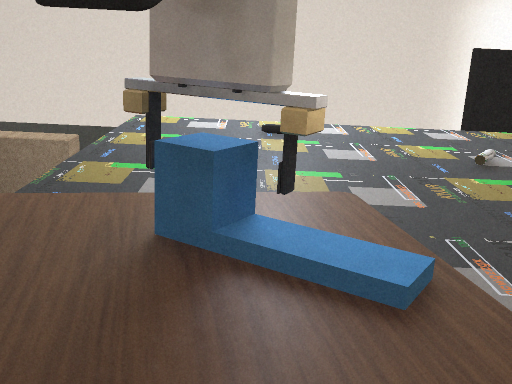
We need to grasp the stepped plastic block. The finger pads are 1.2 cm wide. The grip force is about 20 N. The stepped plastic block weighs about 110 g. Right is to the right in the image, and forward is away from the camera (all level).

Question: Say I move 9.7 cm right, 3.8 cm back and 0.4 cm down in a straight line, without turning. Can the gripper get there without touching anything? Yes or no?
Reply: No
